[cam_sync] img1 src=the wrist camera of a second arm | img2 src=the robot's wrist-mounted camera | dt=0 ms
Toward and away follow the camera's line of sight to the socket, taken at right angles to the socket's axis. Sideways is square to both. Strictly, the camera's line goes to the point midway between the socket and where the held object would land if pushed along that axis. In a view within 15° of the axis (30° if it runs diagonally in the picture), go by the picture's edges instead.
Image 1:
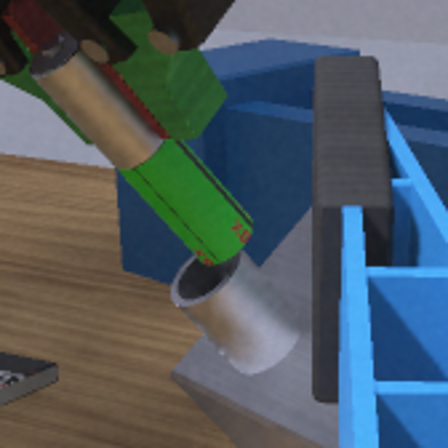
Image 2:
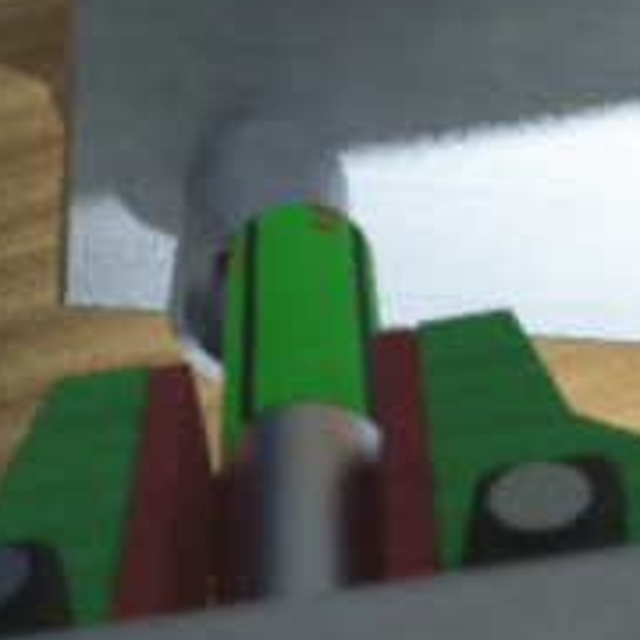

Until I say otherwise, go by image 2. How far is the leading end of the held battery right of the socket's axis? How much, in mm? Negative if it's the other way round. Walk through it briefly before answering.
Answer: Tip at [300, 263], socket at [260, 310]
Gap along the axis ≈ 2.3 mm
Pushed straight in, it lands at [300, 246]
Its miss has a component of 38.3 px right
Scale that way ≈ 13.62 px/mm
Offset = 38.3 / 13.62 = 2.8 mm
Answer: 2.8
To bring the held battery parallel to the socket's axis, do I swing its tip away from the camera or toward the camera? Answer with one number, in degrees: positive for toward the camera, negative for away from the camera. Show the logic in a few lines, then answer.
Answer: If it were straight, the held battery would be seen about 31° from end-on
It's seen about 32° from end-on
Its back end leans 32 - 31 = 1° away from the camera, so its tip points toward the camera
Answer: -1
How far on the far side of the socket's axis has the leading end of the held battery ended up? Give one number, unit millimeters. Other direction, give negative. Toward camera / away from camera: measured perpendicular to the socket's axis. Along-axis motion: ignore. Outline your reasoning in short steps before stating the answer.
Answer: Image 2: tip at [300, 263], socket at [260, 310]
Image 1: tip at [227, 240], socket at [205, 272]
Let g be the gap along the axis, d the offset away from image 2's camera, and s the offset to the right in image 2
s ≈ 2.8 mm
In image 2 it looks -3.3 mm out along the axis: 0.54 g + 0.84 d - 0.02 s = -3.3
In image 1 it looks 1.4 mm out along the axis: 0.86 g - 0.14 d - 0.48 s = 1.4
Solving: g = 2.3 mm, d = -5.4 mm
Answer: -5.4
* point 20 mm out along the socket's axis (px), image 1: [130, 189]
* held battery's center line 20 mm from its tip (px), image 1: [152, 157]
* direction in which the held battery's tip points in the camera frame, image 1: [0.56, 0.65, 0.51]
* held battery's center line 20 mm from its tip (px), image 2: [305, 442]
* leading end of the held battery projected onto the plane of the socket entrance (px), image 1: [235, 250]
